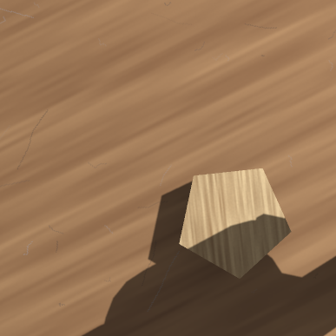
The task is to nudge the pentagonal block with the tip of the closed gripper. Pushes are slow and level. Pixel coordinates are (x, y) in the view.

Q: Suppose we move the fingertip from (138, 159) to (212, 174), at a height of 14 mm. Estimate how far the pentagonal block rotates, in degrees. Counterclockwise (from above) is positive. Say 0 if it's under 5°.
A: -20
